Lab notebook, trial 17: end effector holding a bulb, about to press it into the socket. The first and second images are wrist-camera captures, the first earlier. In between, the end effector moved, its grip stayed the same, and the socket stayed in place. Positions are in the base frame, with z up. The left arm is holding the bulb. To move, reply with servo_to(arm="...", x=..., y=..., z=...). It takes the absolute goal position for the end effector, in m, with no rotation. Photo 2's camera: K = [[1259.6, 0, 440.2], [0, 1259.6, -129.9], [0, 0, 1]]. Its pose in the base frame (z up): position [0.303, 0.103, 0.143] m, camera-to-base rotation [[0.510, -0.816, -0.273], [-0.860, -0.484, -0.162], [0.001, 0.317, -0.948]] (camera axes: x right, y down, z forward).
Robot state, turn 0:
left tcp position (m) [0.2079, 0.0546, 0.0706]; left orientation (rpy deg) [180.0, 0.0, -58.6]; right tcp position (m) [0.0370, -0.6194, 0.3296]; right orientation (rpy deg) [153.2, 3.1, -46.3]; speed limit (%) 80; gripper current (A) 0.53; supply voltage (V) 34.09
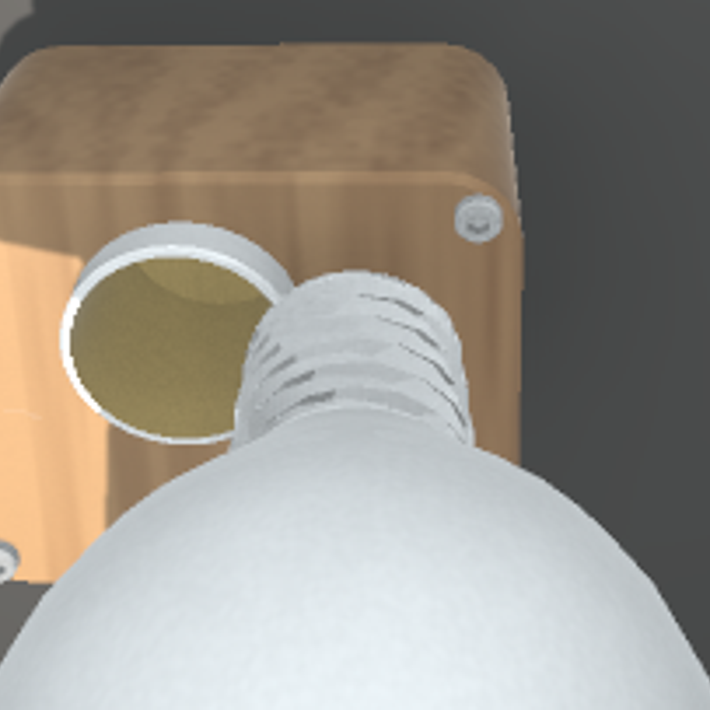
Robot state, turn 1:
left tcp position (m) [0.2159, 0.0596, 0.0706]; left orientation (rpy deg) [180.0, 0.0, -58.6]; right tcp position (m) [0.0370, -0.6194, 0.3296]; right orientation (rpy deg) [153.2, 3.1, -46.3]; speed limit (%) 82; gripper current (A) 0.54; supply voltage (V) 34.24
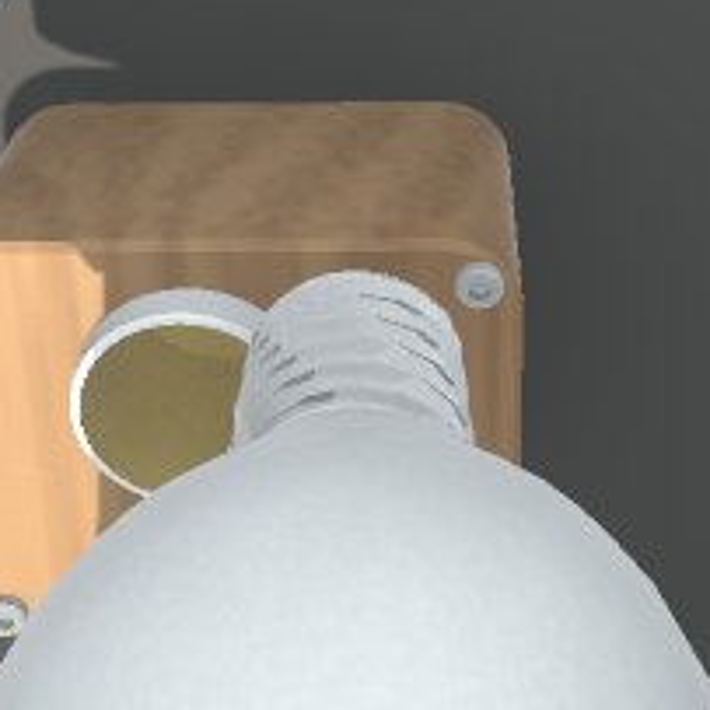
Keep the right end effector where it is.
servo_to(arm="right", x=0.0370, y=-0.6194, z=0.3296)
